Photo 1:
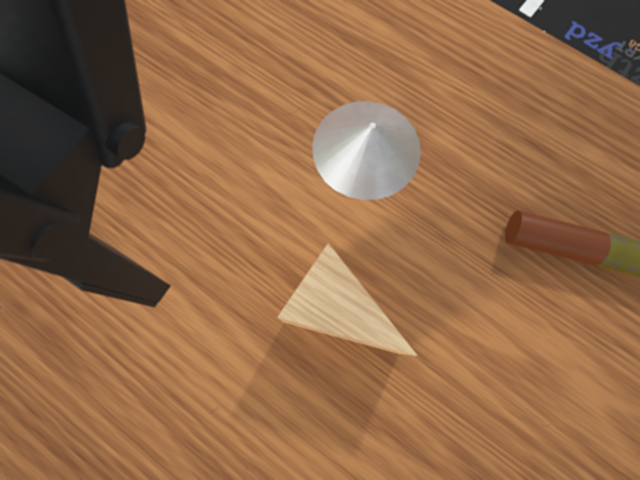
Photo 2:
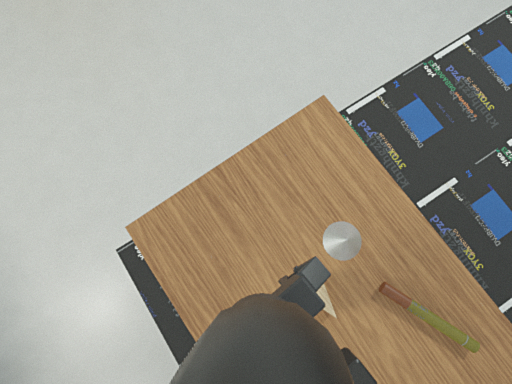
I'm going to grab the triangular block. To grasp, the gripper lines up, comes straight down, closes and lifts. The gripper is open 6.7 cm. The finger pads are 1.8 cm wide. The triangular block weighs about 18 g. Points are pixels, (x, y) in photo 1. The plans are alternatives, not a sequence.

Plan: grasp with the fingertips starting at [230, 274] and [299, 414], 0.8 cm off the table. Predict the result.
The fingers miss it, and close on air.

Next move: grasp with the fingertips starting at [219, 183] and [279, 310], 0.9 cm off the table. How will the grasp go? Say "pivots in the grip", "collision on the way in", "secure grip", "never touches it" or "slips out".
collision on the way in

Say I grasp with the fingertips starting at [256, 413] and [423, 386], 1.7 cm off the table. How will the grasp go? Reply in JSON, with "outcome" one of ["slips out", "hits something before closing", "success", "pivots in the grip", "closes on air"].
{"outcome": "closes on air"}

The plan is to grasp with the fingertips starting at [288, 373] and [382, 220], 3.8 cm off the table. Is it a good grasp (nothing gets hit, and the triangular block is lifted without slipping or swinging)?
No

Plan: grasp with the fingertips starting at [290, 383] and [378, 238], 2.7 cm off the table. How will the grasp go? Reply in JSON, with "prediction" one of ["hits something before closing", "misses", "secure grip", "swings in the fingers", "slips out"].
{"prediction": "secure grip"}

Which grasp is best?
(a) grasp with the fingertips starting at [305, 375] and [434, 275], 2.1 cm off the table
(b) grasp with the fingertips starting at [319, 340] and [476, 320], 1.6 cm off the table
(a)

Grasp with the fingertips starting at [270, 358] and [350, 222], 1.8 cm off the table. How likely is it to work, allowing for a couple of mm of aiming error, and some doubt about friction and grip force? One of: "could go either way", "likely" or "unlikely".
likely

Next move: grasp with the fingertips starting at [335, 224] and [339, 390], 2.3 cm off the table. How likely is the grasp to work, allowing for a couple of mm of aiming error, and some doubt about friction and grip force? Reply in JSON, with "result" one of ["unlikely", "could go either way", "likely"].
{"result": "likely"}
